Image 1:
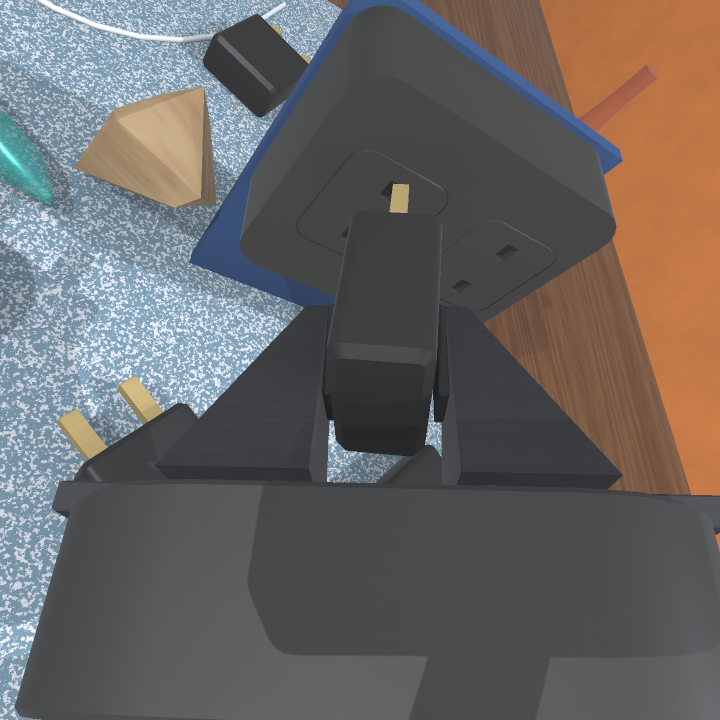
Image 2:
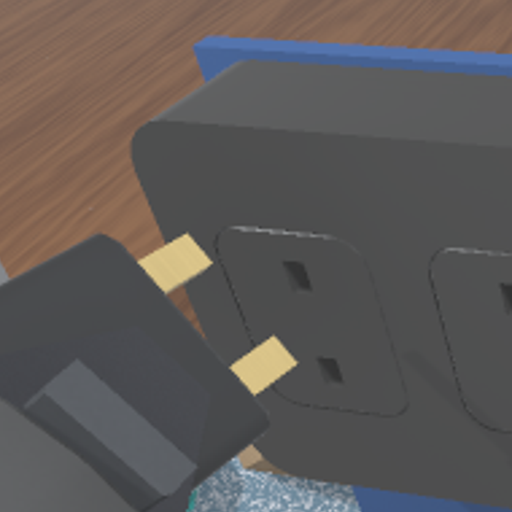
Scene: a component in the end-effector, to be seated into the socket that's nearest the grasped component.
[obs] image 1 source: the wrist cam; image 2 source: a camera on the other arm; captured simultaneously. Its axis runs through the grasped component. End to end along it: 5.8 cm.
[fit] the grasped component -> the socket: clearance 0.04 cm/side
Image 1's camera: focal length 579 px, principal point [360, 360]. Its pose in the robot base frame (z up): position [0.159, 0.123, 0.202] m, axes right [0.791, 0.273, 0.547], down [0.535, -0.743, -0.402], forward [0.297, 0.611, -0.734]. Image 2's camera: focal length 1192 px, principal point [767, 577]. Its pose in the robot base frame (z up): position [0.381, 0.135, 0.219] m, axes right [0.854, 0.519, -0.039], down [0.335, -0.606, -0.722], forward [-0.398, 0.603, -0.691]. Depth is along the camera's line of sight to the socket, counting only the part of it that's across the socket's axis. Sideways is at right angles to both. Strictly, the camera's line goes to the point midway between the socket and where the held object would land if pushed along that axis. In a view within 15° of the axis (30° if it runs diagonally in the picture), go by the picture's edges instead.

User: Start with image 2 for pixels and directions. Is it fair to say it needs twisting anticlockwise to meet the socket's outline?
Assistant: No
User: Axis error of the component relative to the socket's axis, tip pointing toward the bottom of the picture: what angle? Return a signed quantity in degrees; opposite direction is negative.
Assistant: +7
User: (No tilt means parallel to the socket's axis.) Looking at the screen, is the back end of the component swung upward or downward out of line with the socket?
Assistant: upward
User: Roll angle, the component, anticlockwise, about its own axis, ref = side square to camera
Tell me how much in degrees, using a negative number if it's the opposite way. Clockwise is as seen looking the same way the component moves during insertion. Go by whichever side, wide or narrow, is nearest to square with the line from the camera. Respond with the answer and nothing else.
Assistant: +3
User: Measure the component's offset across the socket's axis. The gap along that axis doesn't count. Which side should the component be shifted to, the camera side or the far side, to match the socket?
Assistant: The far side, 9.5 mm.
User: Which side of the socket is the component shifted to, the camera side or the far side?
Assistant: The camera side, 9.5 mm.
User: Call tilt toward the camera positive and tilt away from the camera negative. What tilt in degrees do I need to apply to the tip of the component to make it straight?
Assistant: -4°
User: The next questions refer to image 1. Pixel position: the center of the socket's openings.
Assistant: [369, 214]
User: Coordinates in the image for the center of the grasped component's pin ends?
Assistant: [399, 227]
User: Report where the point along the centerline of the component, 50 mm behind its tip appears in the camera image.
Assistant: [382, 380]
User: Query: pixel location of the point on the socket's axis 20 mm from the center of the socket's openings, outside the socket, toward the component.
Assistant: [367, 266]
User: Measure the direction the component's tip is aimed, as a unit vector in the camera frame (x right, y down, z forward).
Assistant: [0.11, -0.80, 0.59]
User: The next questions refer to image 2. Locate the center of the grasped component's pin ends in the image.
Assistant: [240, 302]
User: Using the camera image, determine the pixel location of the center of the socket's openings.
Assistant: [314, 326]
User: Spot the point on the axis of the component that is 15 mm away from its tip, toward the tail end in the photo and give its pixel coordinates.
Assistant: [181, 341]
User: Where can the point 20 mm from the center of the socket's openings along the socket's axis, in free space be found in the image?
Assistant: [260, 382]
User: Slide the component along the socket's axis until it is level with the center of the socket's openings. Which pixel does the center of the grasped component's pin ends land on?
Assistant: [289, 257]
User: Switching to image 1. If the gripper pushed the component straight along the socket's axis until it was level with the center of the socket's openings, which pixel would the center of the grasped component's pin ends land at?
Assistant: [399, 182]
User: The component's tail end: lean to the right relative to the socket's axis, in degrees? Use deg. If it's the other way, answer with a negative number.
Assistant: -4
